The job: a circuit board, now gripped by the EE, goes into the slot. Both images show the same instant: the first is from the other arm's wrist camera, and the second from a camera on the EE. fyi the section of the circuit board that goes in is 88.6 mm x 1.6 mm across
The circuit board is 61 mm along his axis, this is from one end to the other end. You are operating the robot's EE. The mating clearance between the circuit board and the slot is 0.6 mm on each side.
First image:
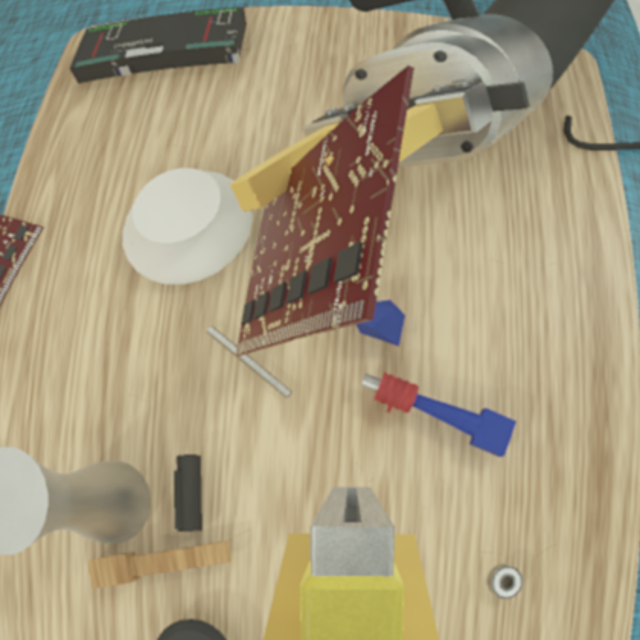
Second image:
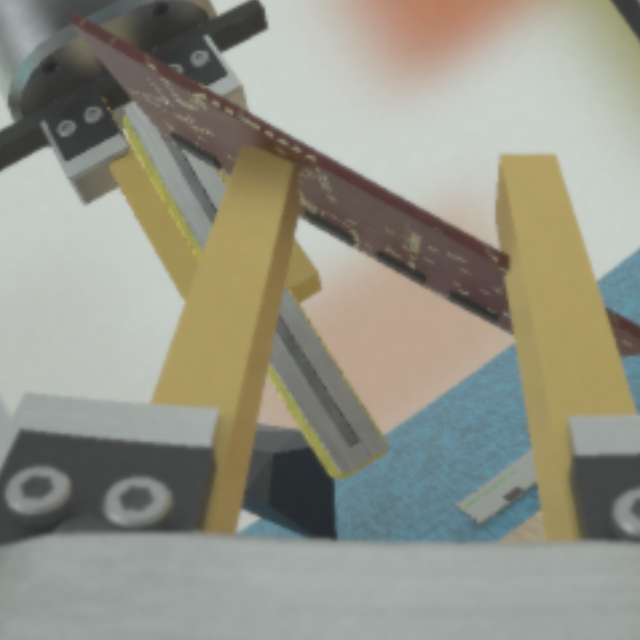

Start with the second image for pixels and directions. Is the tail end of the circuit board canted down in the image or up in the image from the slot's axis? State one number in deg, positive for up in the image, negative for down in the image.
-3
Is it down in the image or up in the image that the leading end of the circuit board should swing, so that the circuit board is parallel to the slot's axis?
down
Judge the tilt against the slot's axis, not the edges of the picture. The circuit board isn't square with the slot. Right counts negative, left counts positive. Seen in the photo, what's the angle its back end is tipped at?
8°
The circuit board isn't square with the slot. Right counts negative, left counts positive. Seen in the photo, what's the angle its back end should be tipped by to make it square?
-8°
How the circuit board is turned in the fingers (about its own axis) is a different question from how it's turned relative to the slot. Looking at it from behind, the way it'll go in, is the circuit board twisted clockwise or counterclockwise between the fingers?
clockwise
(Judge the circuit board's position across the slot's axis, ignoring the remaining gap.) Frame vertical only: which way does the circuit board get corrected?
Toward the top
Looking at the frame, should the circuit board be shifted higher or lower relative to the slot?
Higher
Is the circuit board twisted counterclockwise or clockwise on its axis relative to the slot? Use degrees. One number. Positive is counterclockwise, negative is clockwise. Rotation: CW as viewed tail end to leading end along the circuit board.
28
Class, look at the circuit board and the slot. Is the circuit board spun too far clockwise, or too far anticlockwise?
anticlockwise
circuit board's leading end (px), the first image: [284, 342]
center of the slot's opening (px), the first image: [352, 498]
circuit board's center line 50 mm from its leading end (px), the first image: [316, 172]
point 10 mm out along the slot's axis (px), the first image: [352, 455]
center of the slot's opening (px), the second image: [248, 274]
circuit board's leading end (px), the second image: [364, 249]
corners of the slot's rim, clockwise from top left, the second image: [150, 117], [160, 112], [357, 437], [347, 443]
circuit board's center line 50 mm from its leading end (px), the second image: [354, 194]
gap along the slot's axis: 0.0392 m
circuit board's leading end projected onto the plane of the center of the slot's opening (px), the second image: [345, 285]
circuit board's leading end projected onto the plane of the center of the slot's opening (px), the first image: [283, 494]
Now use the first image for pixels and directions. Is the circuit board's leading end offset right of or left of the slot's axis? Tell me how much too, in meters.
left, 0.0167 m
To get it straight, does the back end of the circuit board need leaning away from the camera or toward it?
Away from the camera
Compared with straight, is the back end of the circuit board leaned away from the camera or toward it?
Toward the camera
